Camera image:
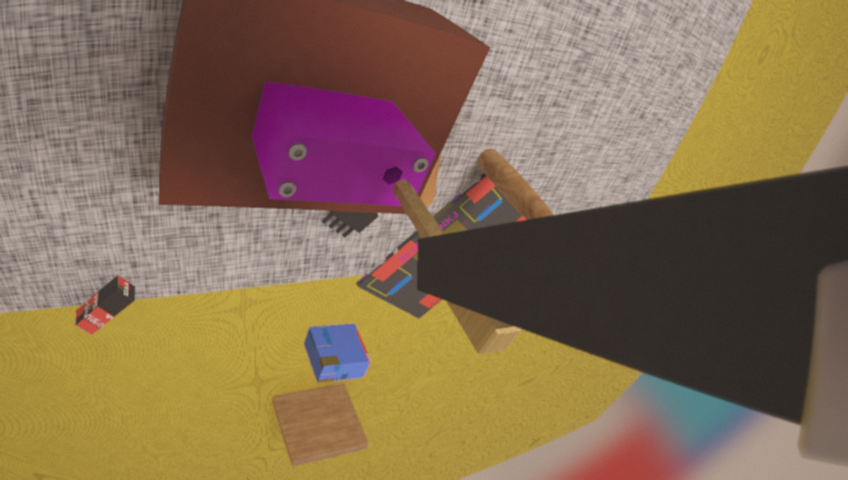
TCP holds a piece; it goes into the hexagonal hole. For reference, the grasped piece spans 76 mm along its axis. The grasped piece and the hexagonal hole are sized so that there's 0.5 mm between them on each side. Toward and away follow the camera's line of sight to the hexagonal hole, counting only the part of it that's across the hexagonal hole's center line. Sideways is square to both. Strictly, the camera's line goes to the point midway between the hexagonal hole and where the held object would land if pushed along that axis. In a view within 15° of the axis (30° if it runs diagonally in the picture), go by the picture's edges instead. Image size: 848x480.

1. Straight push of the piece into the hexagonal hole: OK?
Yes. It's lined up and straight, so push it straight in.
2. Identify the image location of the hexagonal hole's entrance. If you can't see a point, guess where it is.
(392,175)
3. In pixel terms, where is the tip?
(400,186)
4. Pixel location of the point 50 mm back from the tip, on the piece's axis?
(461,278)
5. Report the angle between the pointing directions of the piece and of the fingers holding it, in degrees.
41 degrees
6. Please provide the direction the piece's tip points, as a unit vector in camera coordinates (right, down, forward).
[-0.41, -0.67, 0.62]
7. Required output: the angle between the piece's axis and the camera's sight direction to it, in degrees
44 degrees
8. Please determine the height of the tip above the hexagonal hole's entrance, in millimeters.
8.0 mm
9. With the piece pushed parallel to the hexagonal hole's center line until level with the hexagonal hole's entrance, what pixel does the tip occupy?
(393,174)
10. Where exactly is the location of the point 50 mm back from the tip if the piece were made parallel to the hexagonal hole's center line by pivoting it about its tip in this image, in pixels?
(461,278)
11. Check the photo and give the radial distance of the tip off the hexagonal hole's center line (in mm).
0.3 mm
